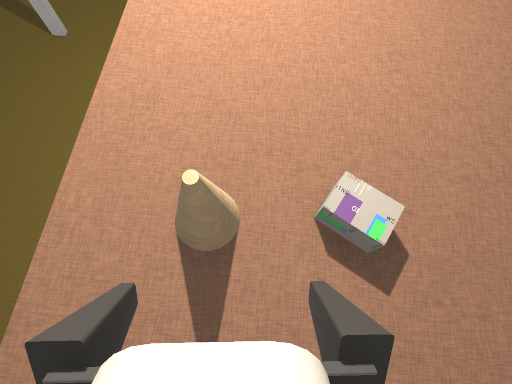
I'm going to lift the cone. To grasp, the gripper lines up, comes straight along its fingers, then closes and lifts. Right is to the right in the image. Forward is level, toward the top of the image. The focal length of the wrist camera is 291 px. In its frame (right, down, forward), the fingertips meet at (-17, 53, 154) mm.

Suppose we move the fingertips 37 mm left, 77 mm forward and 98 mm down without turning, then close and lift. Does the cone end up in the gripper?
No.

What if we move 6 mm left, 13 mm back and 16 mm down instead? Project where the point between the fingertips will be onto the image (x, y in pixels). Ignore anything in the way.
(213, 318)

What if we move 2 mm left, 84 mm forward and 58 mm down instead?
(229, 187)

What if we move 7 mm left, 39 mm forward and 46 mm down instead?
(219, 237)

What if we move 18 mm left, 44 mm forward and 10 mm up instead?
(193, 208)

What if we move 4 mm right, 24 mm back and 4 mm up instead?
(228, 344)

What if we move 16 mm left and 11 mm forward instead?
(195, 271)

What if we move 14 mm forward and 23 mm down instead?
(227, 270)

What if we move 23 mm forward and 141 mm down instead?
(233, 273)
